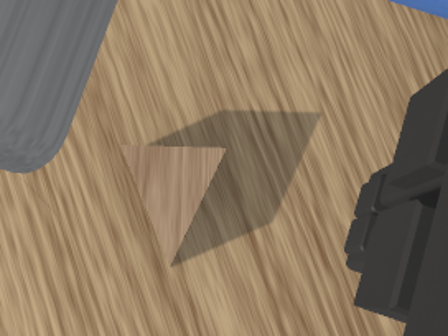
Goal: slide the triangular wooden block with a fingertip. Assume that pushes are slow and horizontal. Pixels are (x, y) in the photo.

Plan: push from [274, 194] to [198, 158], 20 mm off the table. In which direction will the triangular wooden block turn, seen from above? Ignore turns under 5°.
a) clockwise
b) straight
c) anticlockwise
c
